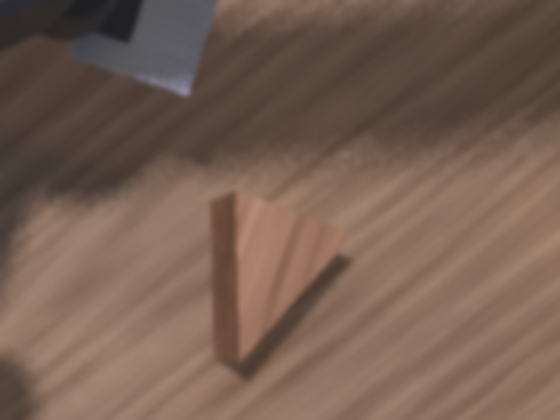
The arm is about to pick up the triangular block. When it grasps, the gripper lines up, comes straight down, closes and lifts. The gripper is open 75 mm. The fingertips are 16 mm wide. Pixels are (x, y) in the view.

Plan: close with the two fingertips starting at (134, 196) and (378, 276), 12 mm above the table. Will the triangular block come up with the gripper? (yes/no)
yes
